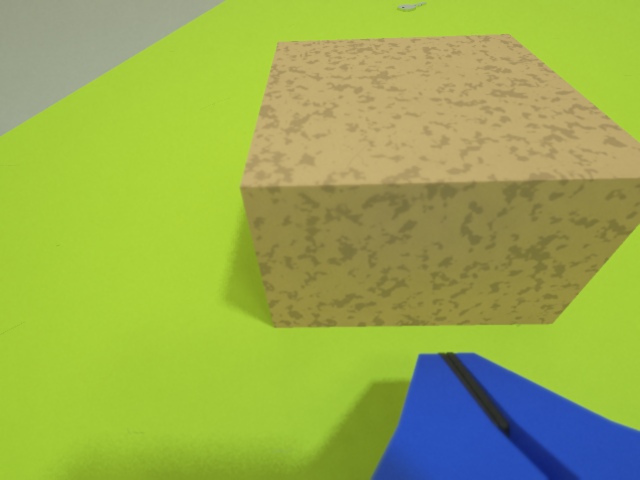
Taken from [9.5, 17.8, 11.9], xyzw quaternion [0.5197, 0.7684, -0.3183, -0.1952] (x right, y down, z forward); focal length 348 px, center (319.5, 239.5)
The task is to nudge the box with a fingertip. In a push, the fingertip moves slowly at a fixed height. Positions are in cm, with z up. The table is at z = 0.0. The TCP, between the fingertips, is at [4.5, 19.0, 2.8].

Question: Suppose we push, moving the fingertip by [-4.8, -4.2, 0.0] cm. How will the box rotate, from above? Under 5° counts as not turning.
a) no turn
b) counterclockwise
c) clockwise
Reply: c

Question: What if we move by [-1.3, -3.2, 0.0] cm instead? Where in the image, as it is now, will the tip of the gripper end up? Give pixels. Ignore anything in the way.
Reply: [347, 288]

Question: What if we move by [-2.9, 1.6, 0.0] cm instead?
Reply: [514, 296]
